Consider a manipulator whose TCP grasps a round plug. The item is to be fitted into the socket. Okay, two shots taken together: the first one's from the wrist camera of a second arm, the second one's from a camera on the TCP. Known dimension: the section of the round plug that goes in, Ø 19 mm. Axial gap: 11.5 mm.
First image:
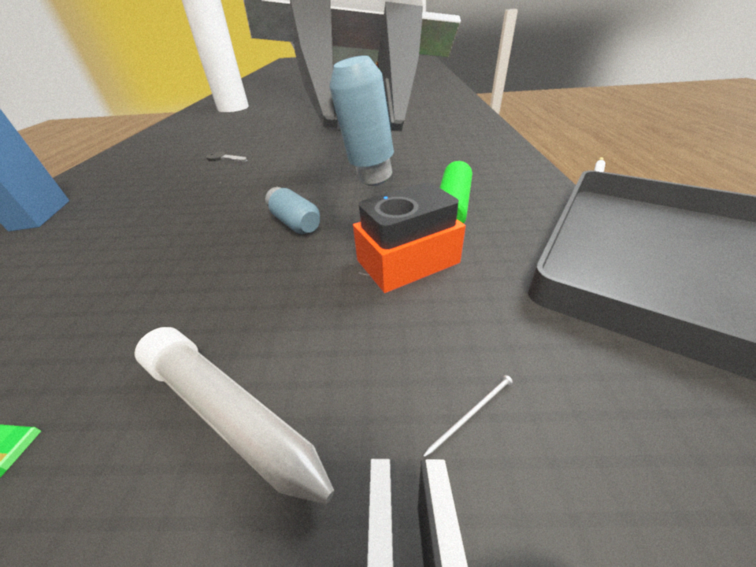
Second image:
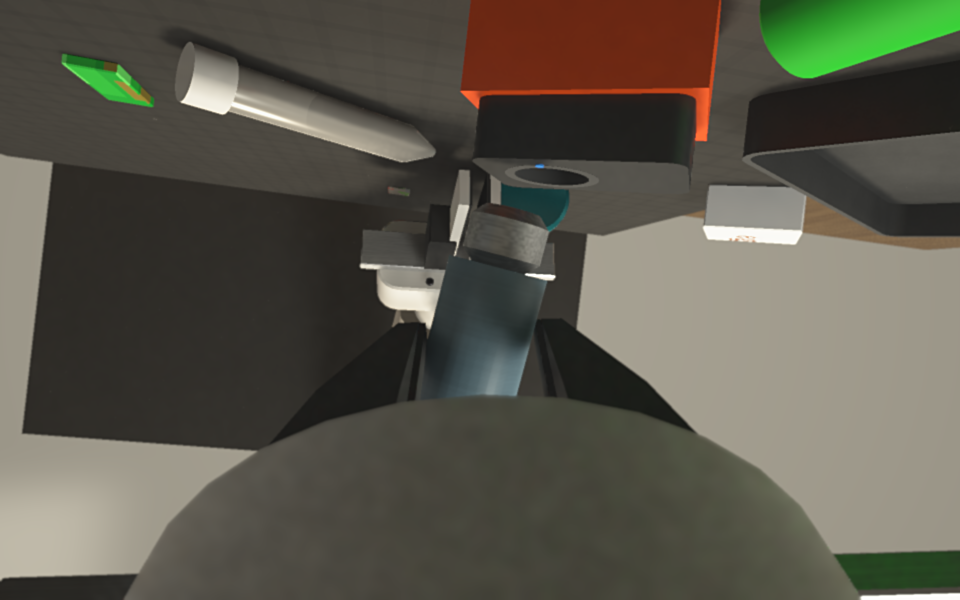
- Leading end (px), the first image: (376, 179)
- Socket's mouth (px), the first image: (396, 206)
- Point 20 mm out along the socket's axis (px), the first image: (396, 171)
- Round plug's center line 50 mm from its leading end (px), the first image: (354, 77)
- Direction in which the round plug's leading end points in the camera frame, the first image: [0.19, 0.69, 0.70]
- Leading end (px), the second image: (513, 210)
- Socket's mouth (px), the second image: (551, 176)
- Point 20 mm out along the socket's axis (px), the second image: (542, 254)
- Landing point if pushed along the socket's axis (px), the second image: (518, 162)
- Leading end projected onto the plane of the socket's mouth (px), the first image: (377, 198)
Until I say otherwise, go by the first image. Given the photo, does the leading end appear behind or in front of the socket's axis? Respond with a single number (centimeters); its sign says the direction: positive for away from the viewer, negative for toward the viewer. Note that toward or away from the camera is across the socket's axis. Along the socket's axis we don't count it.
1.07
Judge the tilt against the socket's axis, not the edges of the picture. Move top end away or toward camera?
away
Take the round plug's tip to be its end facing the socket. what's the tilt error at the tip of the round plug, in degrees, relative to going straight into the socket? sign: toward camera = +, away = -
-5°
